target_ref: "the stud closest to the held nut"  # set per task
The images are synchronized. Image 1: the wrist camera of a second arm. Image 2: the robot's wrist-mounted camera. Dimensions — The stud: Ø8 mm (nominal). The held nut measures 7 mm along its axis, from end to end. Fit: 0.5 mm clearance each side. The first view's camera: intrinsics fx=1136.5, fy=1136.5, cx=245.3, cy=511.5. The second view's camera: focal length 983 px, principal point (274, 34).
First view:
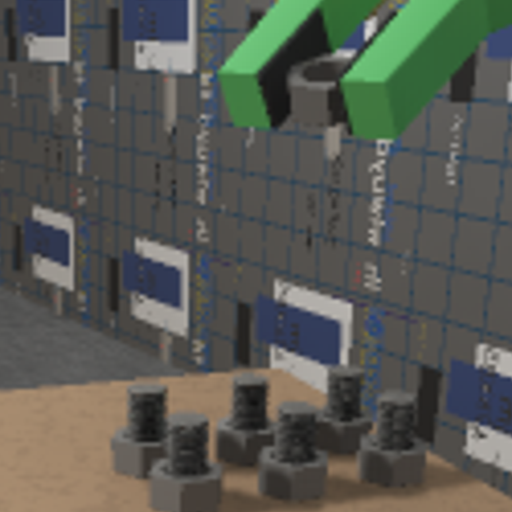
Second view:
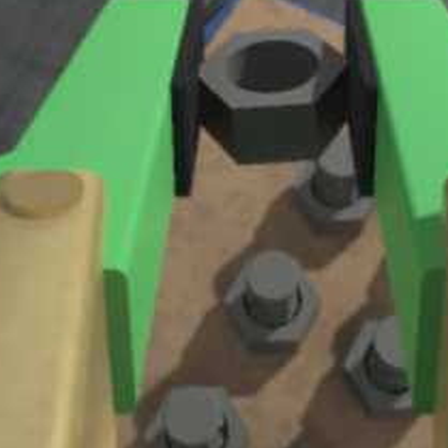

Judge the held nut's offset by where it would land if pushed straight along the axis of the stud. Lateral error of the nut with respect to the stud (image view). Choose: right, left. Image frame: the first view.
Right

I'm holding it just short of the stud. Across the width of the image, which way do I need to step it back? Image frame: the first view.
To the left.

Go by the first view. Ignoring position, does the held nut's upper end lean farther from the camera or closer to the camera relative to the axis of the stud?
closer

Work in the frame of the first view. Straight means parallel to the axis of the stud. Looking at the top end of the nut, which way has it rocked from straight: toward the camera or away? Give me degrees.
Toward the camera, 21°

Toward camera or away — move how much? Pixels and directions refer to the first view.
4.8 mm toward the camera.

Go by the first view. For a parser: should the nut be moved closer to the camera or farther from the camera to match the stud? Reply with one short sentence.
It should be moved closer to the camera.

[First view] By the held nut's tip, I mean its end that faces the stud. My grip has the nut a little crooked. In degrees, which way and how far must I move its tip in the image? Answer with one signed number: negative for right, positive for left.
8°

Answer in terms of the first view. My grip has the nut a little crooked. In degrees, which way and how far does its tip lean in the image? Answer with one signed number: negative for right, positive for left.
-8°
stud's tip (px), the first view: (297, 406)
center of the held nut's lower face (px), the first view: (330, 109)
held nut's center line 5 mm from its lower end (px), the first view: (327, 81)
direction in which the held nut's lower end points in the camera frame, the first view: [0.13, 0.72, 0.68]
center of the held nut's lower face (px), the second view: (276, 123)
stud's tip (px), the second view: (272, 274)
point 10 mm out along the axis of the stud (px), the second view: (272, 247)
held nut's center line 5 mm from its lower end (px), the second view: (273, 81)
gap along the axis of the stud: 52.8 mm
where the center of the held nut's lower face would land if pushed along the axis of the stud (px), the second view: (275, 310)
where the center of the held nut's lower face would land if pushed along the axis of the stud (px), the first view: (310, 400)

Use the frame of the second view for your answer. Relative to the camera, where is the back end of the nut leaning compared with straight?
Away from the camera

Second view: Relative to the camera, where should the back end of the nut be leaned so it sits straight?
Toward the camera

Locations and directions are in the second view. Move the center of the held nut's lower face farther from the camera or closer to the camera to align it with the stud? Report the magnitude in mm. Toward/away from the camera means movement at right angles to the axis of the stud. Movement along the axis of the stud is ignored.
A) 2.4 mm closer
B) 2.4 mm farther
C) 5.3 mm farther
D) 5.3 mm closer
C

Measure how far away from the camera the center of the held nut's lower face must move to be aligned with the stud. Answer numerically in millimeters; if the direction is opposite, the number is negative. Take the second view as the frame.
5.3
